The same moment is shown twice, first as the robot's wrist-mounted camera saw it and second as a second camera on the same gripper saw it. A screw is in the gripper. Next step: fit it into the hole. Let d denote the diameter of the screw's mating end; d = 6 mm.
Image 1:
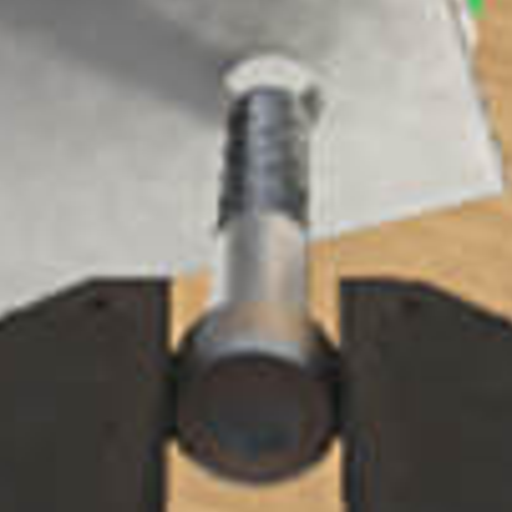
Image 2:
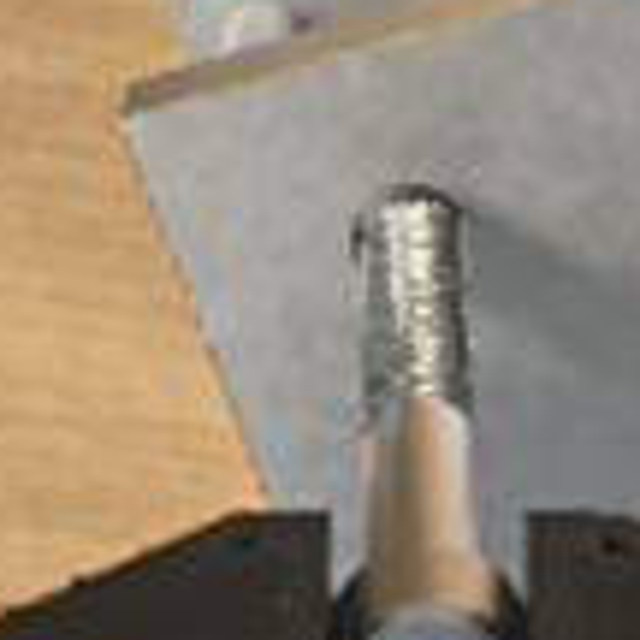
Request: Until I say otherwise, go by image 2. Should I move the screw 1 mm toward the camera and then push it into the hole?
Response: No. That move goes the wrong way. Tilt the screw's tail end 5° toward the camera, pivoting on its tip. Shift the screw 1 mm away from the camera. Then slide it straight in.
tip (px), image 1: (268, 121)
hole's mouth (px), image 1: (270, 101)
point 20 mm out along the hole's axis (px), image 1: (272, 246)
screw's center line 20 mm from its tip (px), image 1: (262, 244)
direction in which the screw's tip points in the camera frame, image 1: [0.07, -0.35, 0.93]
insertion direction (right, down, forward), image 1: [0.04, -0.44, 0.90]
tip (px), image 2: (413, 242)
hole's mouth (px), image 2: (411, 238)
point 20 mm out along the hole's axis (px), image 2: (408, 394)
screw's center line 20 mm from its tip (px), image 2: (420, 431)
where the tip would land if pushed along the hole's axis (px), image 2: (413, 229)
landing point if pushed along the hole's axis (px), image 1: (268, 109)
